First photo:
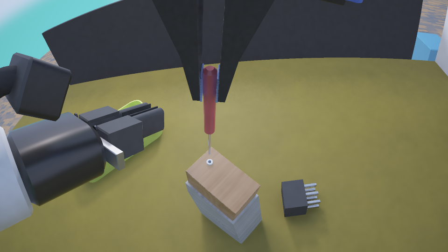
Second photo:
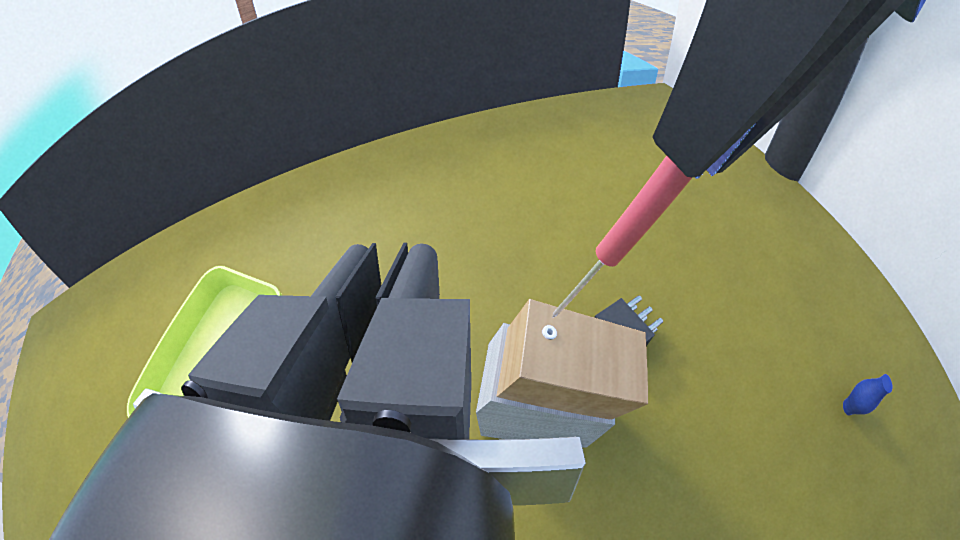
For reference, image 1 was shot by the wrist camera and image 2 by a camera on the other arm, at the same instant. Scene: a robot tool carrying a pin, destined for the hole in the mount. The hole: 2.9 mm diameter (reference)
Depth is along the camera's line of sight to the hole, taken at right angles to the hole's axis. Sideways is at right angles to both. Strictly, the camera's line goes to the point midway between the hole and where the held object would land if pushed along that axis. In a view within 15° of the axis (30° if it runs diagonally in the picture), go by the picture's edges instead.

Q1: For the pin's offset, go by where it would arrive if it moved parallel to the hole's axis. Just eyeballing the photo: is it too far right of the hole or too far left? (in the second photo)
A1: It's too far left.
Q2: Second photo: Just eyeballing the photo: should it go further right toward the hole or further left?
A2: It should go further right.
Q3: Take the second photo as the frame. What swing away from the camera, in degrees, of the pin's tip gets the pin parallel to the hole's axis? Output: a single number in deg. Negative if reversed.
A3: 1
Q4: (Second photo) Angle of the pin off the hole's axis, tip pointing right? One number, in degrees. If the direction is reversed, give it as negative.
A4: 0
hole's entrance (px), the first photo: (209, 161)
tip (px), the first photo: (209, 154)
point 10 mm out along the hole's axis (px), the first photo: (209, 156)
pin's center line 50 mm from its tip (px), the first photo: (209, 123)
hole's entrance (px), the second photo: (550, 331)
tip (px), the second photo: (552, 317)
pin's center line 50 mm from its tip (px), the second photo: (622, 237)
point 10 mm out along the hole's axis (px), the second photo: (561, 320)
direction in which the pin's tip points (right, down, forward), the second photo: [-0.26, 0.55, 0.79]
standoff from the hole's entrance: 7 mm
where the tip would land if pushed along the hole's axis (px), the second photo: (545, 324)
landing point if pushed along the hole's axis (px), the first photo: (209, 158)
